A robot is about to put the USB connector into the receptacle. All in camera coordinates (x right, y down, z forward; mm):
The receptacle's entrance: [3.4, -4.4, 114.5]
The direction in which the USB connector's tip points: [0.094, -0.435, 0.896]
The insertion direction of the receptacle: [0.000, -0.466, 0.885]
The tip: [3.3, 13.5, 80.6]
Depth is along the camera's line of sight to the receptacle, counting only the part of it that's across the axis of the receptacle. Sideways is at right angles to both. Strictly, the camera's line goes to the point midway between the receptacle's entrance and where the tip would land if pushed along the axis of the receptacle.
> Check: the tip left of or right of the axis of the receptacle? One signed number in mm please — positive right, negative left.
-0.1
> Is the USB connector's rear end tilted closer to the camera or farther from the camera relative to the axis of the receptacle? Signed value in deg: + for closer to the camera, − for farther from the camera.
2
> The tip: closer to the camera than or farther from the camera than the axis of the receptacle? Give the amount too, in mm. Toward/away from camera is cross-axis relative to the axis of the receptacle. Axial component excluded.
Farther, 0.1 mm
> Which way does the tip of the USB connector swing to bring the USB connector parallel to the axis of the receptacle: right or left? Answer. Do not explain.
Left
